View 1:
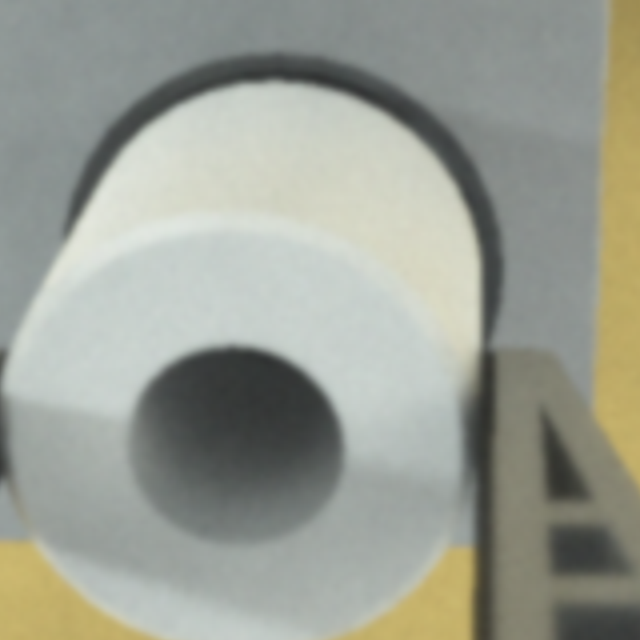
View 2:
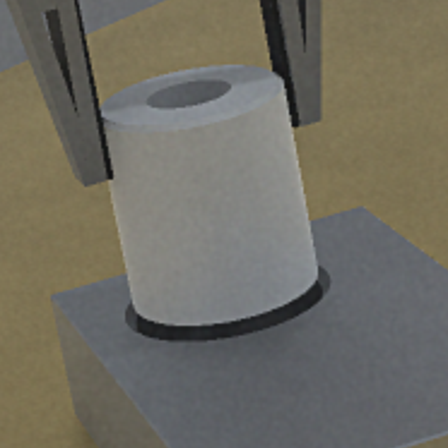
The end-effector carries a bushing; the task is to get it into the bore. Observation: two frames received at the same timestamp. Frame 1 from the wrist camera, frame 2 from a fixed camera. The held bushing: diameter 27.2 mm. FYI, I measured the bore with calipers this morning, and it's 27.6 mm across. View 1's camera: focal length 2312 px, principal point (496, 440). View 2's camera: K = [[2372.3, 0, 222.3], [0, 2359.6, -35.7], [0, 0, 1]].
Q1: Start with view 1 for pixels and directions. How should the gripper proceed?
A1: It's lined up and straight, so push it straight in.
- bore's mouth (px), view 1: (283, 270)
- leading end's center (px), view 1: (281, 278)
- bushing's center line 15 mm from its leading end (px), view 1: (260, 355)
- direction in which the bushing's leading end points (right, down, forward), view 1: [0.00, -0.39, 0.92]
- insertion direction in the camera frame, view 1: [0.00, -0.38, 0.92]
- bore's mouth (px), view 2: (227, 297)
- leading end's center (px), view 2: (225, 286)
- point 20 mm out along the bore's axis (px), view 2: (202, 168)
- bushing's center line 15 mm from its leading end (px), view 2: (207, 190)
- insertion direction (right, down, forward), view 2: [0.18, 0.96, 0.23]
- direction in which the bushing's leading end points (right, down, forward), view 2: [0.18, 0.96, 0.23]
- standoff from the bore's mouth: 1.7 mm
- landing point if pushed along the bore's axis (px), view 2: (227, 297)
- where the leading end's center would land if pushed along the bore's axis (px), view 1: (283, 270)
